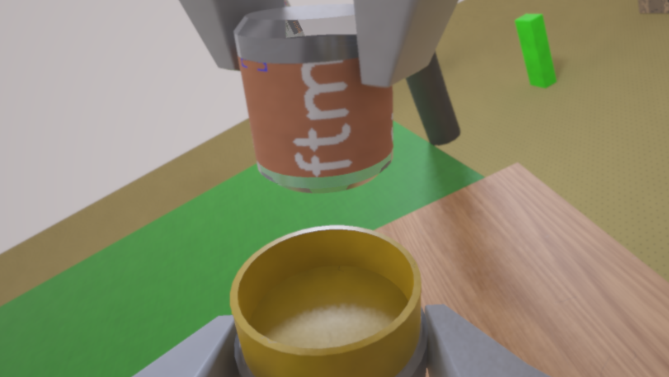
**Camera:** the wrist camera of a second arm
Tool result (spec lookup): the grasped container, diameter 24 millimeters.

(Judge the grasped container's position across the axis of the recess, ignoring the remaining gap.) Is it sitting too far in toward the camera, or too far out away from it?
Too far out away from it
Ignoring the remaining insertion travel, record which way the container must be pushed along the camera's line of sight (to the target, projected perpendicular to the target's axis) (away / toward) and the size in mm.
Toward, 6.9 mm
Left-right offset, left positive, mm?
-2.1 mm
